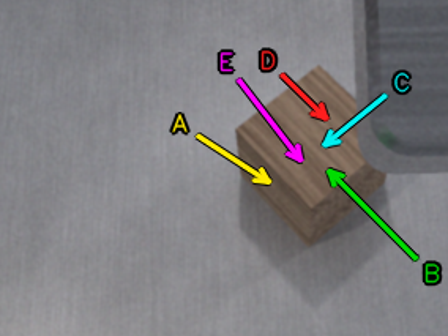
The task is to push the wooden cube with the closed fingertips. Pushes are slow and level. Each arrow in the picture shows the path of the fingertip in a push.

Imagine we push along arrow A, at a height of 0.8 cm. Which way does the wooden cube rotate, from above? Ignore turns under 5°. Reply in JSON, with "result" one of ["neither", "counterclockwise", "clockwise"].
{"result": "counterclockwise"}
